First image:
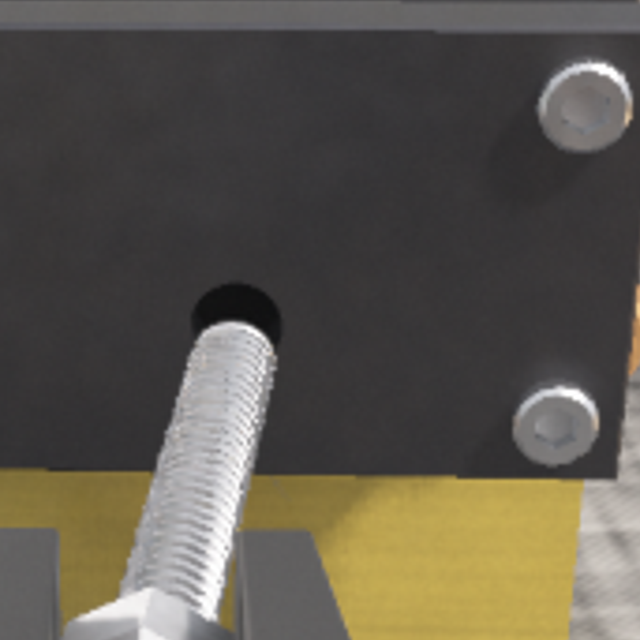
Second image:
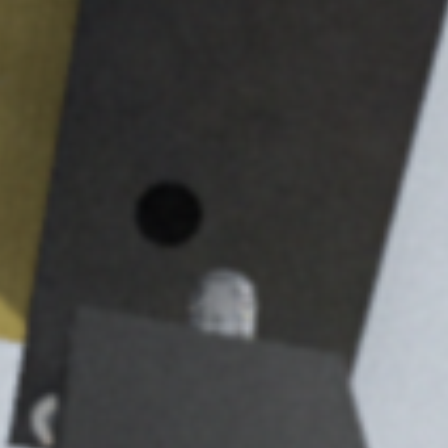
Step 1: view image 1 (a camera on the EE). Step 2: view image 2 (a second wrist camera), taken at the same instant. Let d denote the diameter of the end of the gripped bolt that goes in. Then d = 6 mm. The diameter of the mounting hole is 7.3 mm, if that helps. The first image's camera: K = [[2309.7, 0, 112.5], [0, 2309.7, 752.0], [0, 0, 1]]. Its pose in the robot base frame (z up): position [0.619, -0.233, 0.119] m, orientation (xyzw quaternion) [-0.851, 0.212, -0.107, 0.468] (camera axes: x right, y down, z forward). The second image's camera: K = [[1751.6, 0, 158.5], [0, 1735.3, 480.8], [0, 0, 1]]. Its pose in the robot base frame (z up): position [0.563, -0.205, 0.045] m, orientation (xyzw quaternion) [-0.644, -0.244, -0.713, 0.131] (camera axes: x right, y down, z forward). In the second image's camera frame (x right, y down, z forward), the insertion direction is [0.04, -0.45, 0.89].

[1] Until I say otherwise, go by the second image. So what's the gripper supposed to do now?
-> Tilt the gripped bolt's rear end 5 deg to the far side, pivoting on its tip. Move the gripped bolt 6 mm left and 1 mm to the near side. Then slide it straight in.
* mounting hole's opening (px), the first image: x=236, y=327
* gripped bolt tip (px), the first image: x=233, y=359
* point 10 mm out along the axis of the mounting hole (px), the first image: x=231, y=378
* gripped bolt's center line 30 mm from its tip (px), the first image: x=175, y=580
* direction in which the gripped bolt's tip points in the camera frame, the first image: [0.15, -0.57, 0.81]
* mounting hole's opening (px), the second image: x=168, y=214
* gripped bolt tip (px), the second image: x=223, y=299
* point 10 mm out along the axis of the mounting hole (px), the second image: x=165, y=245
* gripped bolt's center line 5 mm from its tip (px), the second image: x=221, y=314
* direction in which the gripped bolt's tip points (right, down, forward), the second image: [0.06, -0.38, 0.92]
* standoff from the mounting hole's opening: 21 mm
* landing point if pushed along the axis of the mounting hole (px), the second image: x=224, y=228
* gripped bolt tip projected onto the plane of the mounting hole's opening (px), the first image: x=242, y=252
